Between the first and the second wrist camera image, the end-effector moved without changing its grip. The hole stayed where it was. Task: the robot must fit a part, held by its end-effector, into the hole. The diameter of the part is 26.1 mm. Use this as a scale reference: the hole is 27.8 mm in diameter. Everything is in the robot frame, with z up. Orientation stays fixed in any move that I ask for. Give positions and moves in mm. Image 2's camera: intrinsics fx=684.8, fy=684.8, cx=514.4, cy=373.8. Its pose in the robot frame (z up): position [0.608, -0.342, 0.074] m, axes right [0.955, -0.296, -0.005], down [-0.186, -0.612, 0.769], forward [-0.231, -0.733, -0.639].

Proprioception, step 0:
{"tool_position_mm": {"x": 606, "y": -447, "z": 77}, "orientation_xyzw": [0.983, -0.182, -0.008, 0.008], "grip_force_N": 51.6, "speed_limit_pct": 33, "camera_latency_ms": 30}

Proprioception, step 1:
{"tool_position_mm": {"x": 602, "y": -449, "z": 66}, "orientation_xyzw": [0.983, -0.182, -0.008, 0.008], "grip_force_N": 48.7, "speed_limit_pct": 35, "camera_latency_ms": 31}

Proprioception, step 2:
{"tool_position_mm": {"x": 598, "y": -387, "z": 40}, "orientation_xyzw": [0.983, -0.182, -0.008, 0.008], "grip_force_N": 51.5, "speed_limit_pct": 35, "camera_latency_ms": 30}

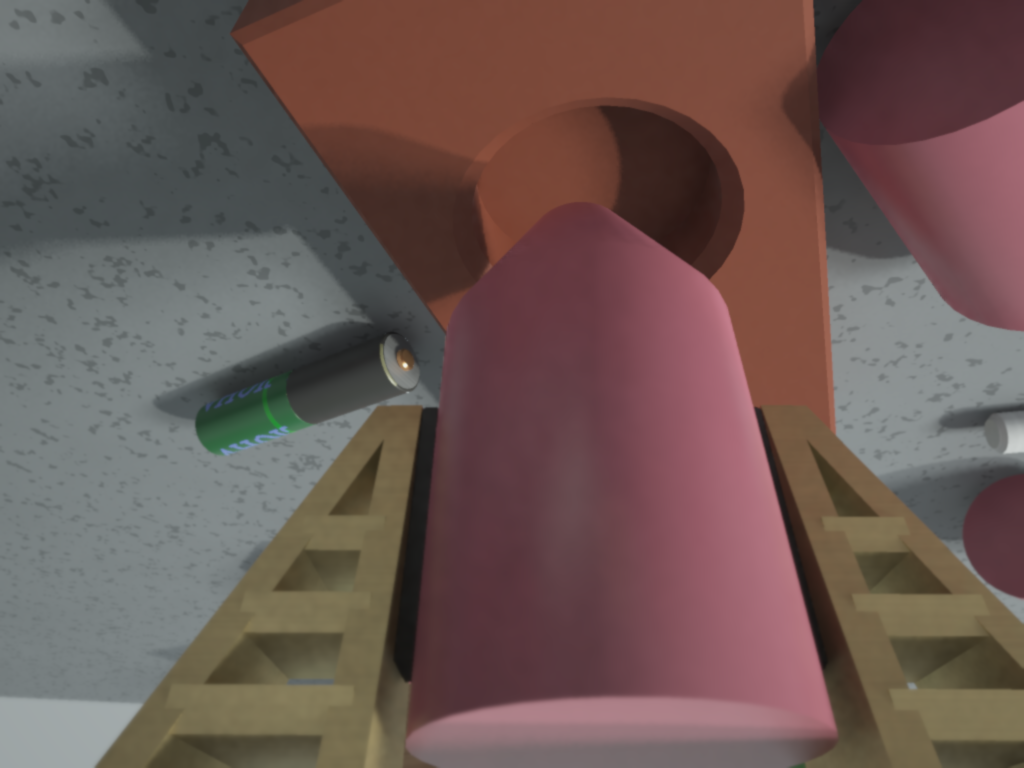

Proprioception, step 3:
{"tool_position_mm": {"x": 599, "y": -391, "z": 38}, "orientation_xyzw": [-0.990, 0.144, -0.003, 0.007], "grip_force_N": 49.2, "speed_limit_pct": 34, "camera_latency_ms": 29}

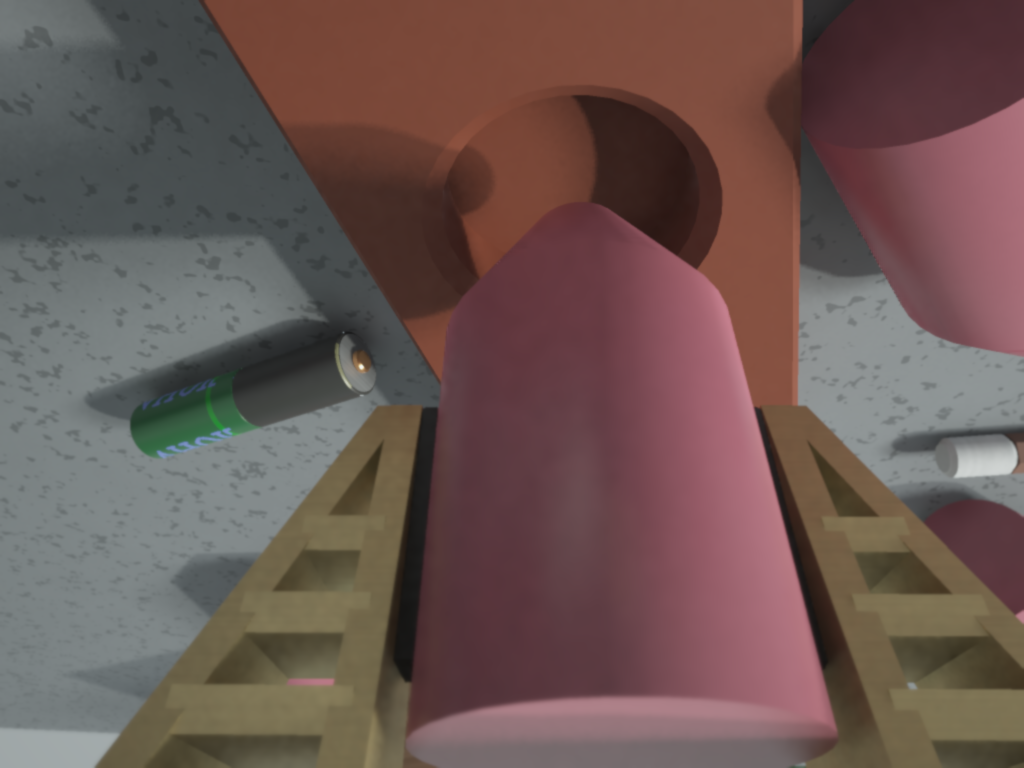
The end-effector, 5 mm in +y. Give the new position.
{"x": 599, "y": -386, "z": 38}
